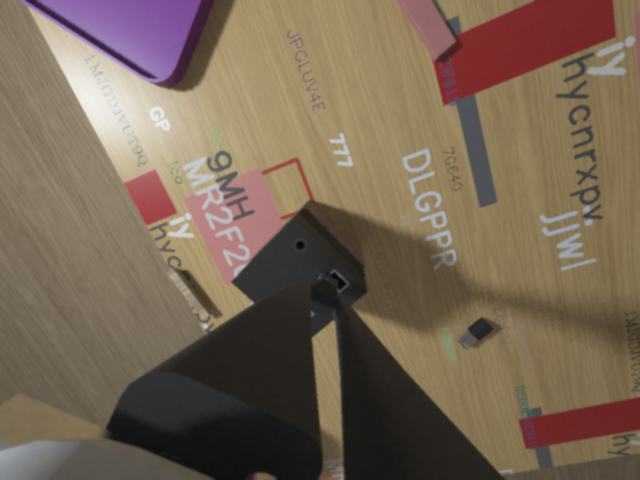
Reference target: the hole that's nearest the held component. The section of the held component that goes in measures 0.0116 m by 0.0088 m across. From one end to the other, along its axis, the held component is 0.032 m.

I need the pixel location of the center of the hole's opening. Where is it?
[337, 281]
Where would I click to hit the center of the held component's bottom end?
[328, 280]
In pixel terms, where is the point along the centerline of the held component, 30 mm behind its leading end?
[320, 300]
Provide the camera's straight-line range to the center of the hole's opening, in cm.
16.6 cm
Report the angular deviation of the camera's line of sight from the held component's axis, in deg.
22 deg
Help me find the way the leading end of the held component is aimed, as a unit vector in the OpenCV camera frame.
[0.16, -0.20, 0.97]
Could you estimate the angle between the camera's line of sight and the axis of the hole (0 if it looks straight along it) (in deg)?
24 deg
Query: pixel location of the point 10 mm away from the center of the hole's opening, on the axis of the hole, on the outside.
[336, 288]
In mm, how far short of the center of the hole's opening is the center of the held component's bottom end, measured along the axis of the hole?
1.7 mm
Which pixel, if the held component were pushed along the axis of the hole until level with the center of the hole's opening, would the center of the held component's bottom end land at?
[328, 279]
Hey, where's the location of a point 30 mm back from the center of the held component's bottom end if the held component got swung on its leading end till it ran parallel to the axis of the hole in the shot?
[325, 304]
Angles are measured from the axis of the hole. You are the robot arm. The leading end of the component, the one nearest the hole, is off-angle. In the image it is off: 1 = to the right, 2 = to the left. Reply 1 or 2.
1
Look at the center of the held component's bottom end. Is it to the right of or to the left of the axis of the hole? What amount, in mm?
left, 5.8 mm
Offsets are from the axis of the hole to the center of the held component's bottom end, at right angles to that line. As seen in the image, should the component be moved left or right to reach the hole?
Right
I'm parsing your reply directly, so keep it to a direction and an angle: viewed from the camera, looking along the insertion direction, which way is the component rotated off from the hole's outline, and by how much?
counterclockwise 17°
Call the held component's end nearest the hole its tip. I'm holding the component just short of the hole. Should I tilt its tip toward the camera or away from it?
Toward the camera.
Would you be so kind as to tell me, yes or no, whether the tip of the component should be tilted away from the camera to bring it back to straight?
No
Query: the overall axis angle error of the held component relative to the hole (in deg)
6 deg
